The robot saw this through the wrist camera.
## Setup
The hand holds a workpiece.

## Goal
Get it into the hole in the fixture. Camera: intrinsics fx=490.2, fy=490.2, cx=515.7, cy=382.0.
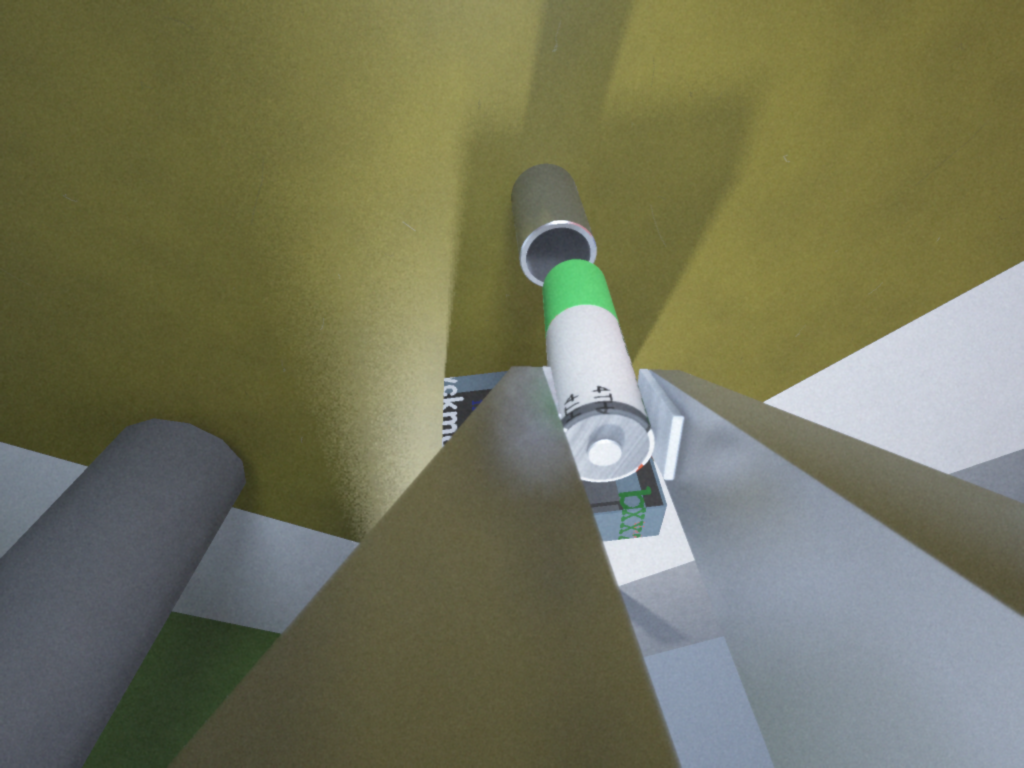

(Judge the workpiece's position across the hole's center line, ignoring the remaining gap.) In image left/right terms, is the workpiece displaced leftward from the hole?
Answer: No

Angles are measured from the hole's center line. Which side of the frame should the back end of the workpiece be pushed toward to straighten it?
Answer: Right

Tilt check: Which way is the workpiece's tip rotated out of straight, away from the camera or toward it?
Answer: The tip is rotated 11° away from the camera.

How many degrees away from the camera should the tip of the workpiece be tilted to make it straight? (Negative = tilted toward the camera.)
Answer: -11°

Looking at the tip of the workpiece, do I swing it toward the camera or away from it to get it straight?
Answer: Toward
